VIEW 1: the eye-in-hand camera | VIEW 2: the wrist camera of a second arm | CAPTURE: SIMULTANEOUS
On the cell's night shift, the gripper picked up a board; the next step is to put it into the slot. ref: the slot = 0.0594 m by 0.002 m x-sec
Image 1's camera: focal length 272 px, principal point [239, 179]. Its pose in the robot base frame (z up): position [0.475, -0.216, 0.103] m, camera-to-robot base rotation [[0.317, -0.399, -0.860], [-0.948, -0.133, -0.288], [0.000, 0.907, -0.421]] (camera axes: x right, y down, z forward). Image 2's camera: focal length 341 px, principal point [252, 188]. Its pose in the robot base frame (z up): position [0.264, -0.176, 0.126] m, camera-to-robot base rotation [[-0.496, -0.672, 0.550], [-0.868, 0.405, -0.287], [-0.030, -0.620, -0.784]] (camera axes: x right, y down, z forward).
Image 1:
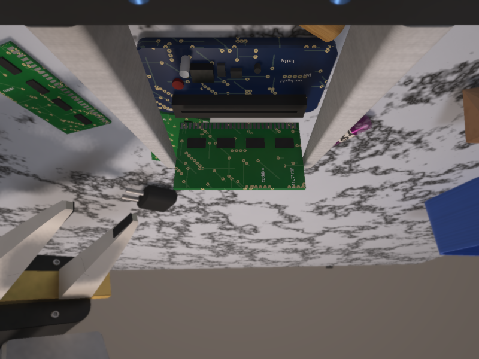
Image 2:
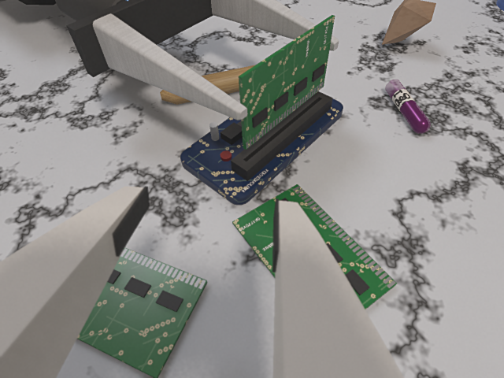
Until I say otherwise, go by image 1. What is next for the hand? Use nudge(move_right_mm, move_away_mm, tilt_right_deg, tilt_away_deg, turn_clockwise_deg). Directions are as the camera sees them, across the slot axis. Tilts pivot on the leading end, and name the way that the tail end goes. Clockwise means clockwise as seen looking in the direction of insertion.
nudge(-0.1, 0.0, 0, 0, 0)
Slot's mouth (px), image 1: [239, 111]
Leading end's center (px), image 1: [239, 123]
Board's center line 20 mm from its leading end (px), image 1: [239, 157]
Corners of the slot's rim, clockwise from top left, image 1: [182, 110], [296, 110], [295, 113], [182, 113]
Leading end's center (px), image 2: [286, 115]
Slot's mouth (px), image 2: [285, 126]
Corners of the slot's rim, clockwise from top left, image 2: [244, 158], [318, 97], [321, 99], [247, 161]
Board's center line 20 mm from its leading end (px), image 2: [289, 78]
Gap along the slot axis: 7.0 mm
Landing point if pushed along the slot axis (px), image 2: [285, 126]
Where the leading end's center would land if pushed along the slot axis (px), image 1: [239, 111]
